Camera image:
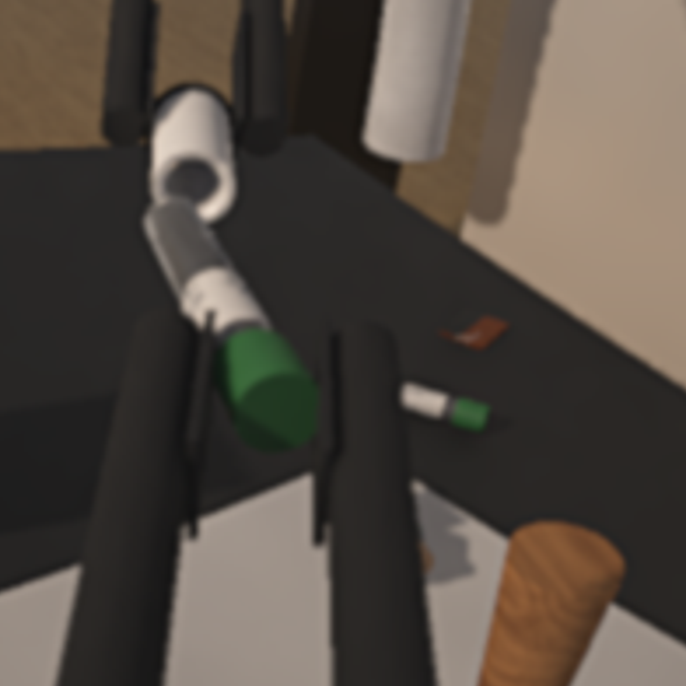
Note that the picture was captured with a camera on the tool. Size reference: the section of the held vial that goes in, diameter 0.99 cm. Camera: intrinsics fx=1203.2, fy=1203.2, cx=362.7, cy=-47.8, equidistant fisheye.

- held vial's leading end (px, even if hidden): (171,219)
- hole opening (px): (193,188)
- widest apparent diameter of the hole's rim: 58 px
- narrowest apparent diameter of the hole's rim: 52 px
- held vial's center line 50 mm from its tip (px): (238,340)
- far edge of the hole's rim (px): (193,214)
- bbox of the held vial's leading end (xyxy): [147, 196, 195, 242]
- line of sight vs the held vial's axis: 23°
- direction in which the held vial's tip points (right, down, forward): [-0.33, -0.14, 0.93]
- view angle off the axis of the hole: 25°
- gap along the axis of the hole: 18.7 mm
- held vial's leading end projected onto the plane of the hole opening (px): (172,177)
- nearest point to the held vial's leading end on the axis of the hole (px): (194,231)
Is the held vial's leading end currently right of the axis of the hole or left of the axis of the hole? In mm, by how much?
left, 4.1 mm
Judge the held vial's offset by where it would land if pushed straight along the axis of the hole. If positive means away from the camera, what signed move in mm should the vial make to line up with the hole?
+2.3 mm
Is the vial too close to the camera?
Yes.
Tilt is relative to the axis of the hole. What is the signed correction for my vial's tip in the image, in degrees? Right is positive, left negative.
11°
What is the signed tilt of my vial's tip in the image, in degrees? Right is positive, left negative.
-11°
